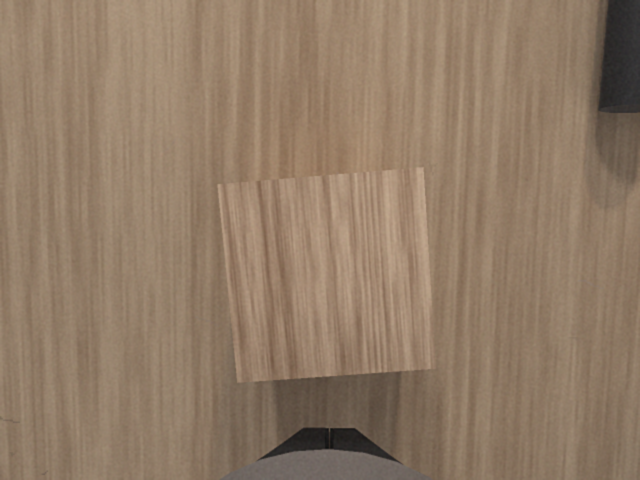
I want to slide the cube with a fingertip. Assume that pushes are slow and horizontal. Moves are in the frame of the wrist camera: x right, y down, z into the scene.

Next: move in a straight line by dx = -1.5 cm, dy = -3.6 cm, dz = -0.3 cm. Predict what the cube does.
It slides, and turns clockwise by about 10° (seen from above).

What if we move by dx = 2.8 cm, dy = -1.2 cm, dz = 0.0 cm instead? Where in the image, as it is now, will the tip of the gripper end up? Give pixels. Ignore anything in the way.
(423, 398)
